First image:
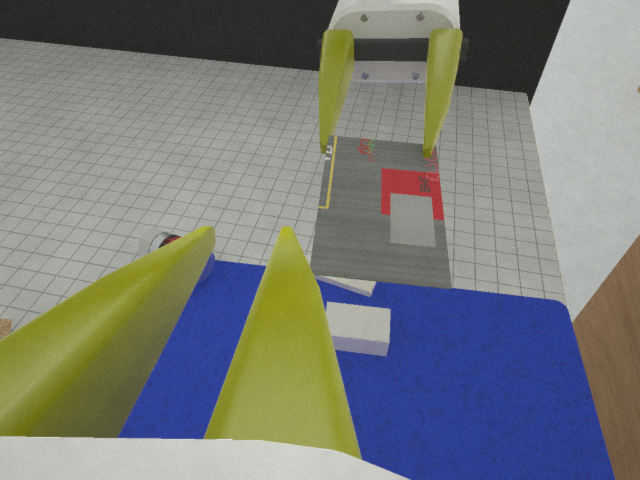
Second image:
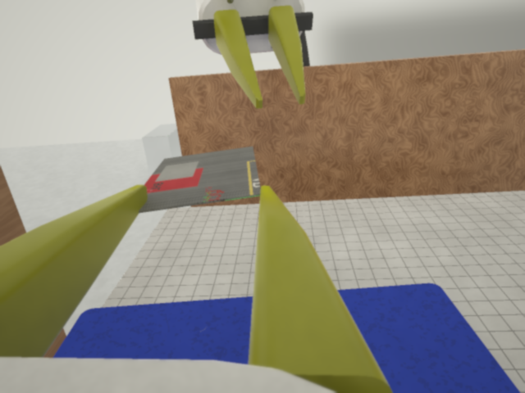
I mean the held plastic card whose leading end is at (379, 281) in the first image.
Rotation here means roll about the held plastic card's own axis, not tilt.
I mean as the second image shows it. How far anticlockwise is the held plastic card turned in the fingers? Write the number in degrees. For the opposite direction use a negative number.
8
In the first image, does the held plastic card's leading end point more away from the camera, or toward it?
Toward
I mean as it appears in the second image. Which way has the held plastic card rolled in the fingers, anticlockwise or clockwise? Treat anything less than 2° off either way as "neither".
Anticlockwise
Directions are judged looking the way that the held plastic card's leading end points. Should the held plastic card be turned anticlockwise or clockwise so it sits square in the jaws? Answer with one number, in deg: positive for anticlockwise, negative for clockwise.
-8
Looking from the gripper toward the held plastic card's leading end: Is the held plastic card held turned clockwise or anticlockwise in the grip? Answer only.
Anticlockwise
